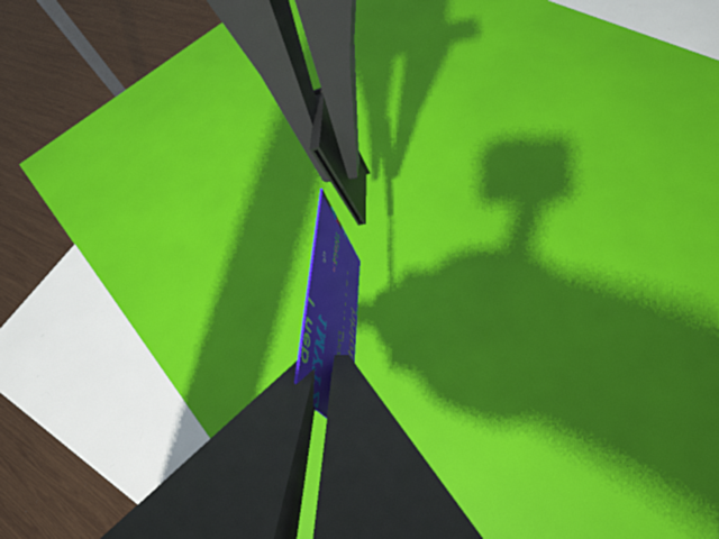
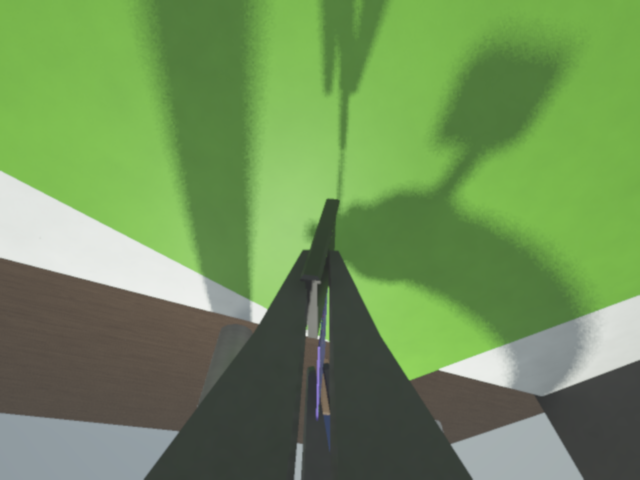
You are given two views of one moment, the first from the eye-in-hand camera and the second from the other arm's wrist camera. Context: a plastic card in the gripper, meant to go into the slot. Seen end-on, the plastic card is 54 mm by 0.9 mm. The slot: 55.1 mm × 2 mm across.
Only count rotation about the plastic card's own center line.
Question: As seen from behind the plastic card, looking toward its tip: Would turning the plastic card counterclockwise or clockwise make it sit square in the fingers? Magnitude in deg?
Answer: Clockwise, 19°

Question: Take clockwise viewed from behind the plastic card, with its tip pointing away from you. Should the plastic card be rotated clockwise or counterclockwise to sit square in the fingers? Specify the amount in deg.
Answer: Clockwise, 19°

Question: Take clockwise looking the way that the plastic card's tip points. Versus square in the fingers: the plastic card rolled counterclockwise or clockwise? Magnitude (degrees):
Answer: Counterclockwise, 19°
